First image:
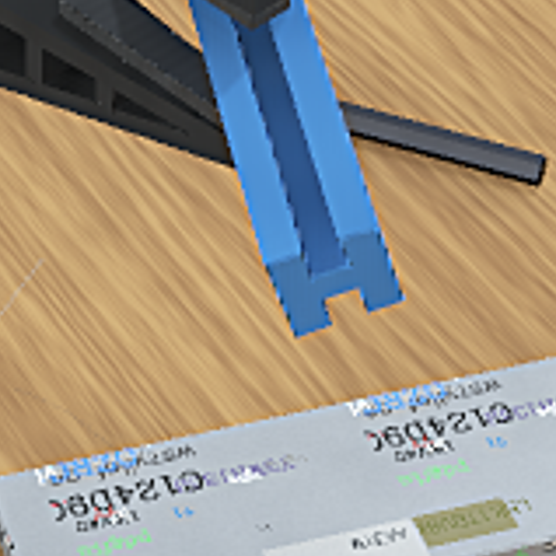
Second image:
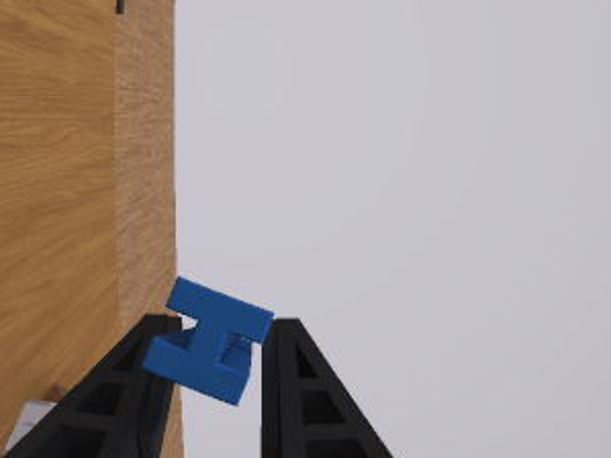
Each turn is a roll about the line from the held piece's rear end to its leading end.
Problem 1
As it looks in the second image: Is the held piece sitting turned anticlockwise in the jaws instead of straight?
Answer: no

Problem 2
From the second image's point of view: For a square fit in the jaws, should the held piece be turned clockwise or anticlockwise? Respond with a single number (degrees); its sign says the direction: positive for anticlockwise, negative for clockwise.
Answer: 20

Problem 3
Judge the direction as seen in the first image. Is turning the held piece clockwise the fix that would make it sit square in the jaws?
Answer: yes

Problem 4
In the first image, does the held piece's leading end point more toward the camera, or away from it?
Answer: toward

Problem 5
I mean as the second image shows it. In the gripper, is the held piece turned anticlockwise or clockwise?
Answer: clockwise
